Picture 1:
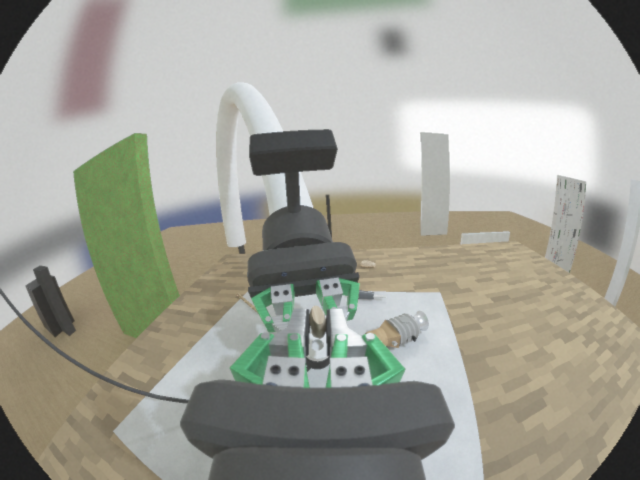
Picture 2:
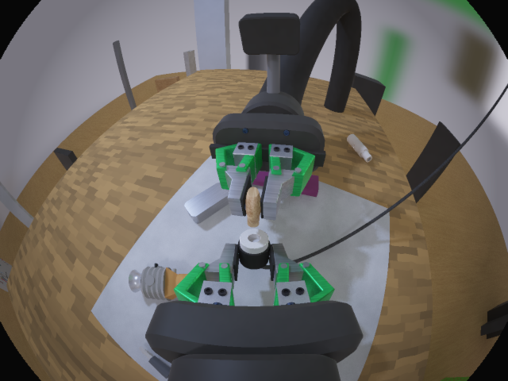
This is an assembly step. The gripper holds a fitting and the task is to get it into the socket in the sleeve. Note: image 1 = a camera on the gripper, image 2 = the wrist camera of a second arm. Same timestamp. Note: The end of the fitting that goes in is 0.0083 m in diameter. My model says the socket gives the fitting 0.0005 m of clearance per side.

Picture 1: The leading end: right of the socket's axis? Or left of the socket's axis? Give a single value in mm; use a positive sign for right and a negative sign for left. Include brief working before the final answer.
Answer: Leading end at [317, 332], socket at [317, 344]
Gap along the axis ≈ 15.5 mm
Pushed straight in, it lands at [317, 341]
Its miss has a component of 0.3 px right
Scale that way ≈ 1.37 px/mm
Offset = 0.3 / 1.37 = 0.2 mm
=> +0.2
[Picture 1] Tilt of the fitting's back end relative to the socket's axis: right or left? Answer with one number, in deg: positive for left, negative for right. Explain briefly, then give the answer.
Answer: Leading end at [317, 332]
20 mm back along its center line: [317, 318]
If it were straight, that would be at [317, 318]
The difference has a component of 0.0 px right
At about 1.65 px/mm, that's 0.0 / 1.65 = 0.0 mm
Its back end leans asin(0.0 / 20) = 0° that way
=> 0
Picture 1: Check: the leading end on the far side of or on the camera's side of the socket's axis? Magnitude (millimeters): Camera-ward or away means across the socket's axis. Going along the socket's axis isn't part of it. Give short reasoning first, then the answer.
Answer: Picture 1: leading end at [317, 332], socket at [317, 344]
Picture 2: leading end at [253, 223], socket at [254, 237]
Let g be the gap along the axis, d the offset away from picture 1's camera, and s the offset to the right in picture 1
s ≈ 0.2 mm
In picture 1 it looks 8.3 mm out along the axis: 0.38 g + 0.92 d = 8.3
In picture 2 it looks 9.6 mm out along the axis: 0.73 g - 0.67 d + 0.13 s = 9.6
Solving: g = 15.5 mm, d = 2.6 mm
=> far side, 2.6 mm
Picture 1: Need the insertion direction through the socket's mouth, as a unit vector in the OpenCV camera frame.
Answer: [-0.01, 0.76, 0.65]
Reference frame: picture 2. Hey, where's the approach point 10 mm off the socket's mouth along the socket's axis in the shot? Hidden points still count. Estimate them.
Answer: [254, 227]
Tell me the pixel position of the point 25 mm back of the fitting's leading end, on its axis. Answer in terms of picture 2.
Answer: [253, 192]
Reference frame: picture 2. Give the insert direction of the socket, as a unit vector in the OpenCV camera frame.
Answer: [0.00, 0.88, 0.47]
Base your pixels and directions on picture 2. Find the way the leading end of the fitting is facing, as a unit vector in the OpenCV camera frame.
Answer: [0.00, 0.88, 0.47]
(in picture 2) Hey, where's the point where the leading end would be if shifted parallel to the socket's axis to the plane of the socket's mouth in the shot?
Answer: [253, 239]
